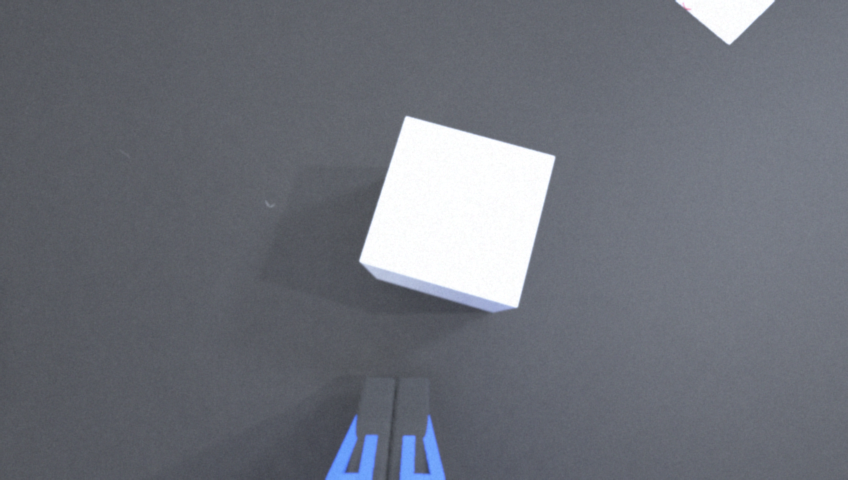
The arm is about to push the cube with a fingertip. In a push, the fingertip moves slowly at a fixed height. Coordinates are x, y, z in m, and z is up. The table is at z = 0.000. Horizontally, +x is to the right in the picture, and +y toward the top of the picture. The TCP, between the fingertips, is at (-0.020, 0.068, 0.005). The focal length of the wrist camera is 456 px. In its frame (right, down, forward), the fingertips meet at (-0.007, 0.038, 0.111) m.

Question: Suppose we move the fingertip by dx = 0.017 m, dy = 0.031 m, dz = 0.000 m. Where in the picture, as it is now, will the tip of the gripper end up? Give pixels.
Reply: (465, 268)

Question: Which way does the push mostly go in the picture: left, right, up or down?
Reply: up

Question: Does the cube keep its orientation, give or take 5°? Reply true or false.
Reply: false

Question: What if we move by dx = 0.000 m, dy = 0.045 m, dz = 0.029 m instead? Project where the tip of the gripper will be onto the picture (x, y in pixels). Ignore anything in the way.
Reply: (390, 180)
